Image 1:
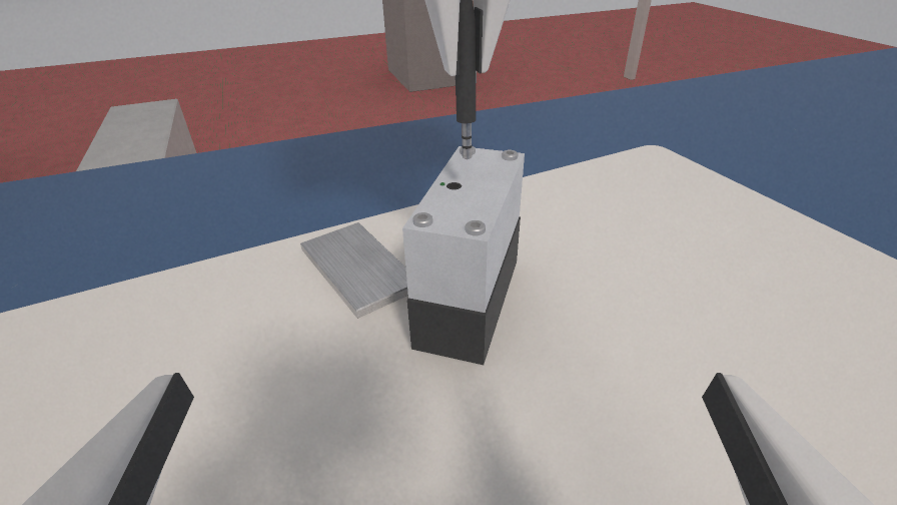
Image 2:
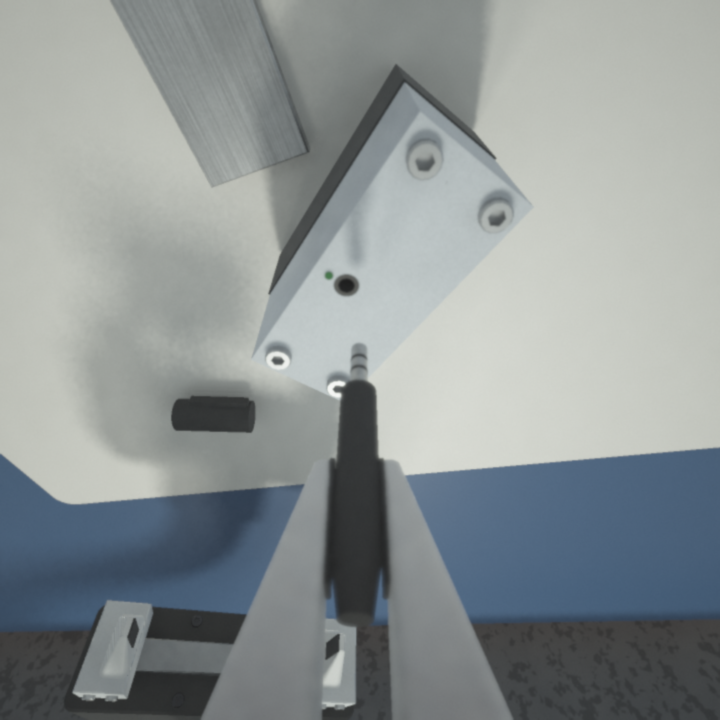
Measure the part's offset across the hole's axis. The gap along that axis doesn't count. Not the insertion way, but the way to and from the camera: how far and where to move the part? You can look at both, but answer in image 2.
6.7 mm closer to the camera
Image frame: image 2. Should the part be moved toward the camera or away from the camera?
toward the camera
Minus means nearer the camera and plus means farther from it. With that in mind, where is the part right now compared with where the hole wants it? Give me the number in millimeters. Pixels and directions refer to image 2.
+6.7 mm
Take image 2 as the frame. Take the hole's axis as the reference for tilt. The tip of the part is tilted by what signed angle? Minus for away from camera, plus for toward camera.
-2.2°
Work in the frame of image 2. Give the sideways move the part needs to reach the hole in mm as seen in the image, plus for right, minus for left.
-3.0 mm
